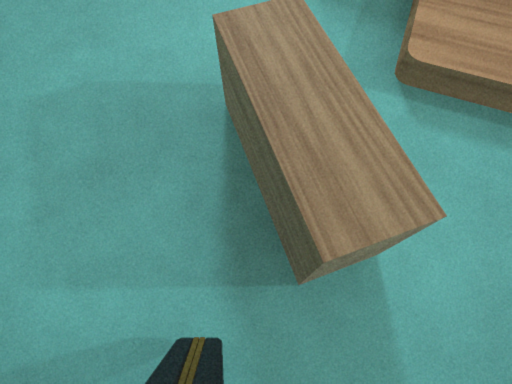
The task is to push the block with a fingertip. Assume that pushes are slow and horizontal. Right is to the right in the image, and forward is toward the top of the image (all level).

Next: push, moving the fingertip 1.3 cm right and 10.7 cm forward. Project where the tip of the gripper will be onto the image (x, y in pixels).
(247, 77)

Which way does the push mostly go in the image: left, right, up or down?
up

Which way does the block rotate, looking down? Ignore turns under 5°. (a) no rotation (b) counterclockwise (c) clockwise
c
